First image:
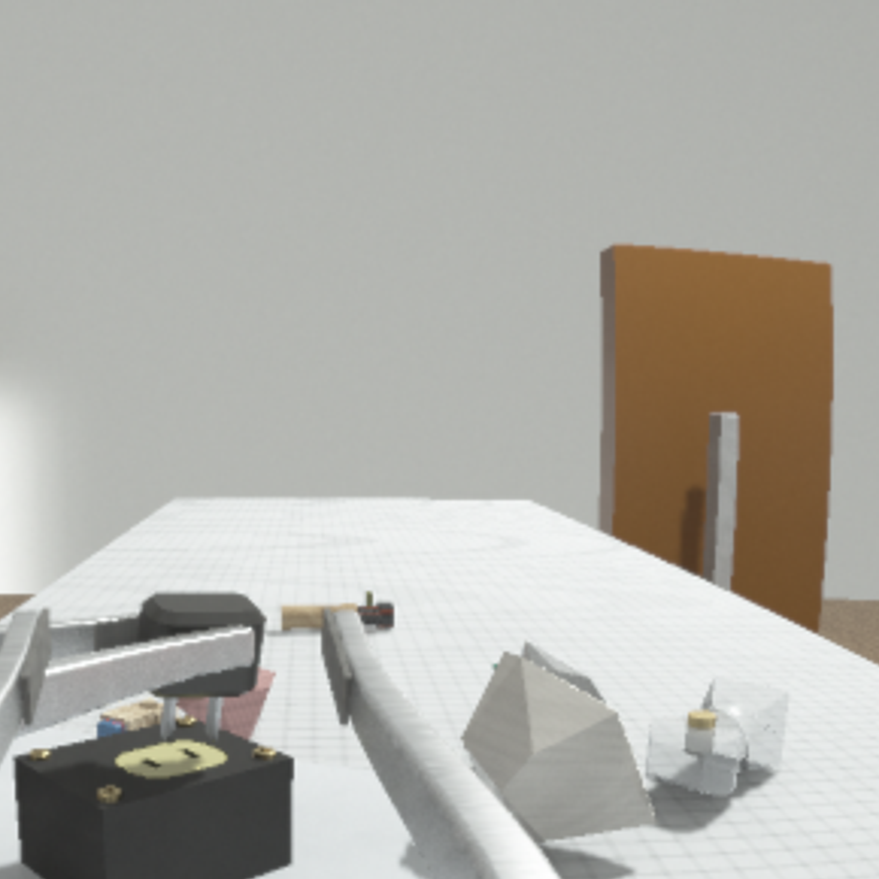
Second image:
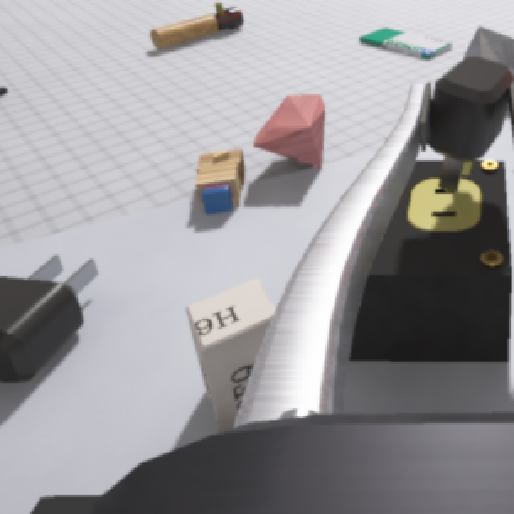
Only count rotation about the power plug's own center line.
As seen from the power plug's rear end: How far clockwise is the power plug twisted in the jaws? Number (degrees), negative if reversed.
19
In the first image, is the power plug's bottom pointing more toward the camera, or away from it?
away
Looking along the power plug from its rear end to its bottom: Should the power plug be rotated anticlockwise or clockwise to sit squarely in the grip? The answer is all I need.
anticlockwise
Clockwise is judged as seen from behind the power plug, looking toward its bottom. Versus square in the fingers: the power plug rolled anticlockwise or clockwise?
clockwise
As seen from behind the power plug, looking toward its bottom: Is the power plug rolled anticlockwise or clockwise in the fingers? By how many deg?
clockwise, 19 degrees
